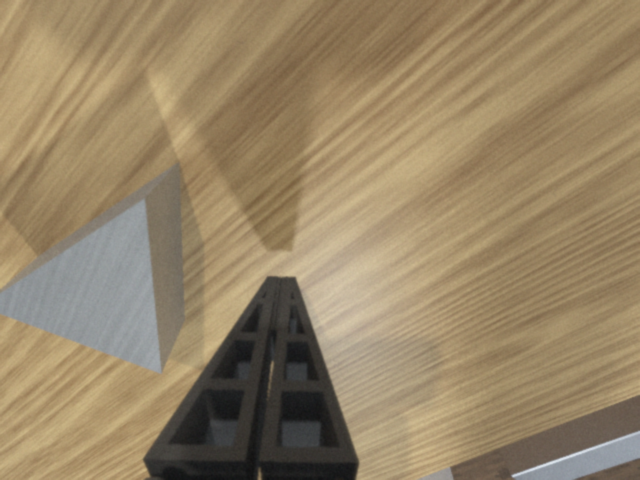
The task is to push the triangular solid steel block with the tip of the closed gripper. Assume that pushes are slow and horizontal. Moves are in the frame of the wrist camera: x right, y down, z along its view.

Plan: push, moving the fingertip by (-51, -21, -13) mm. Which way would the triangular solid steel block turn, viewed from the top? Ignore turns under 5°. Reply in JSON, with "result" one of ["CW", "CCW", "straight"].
{"result": "CCW"}

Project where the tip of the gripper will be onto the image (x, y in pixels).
(129, 237)

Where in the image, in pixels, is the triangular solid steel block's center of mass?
(116, 275)

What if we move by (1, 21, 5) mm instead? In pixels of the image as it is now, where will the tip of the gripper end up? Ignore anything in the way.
(284, 343)
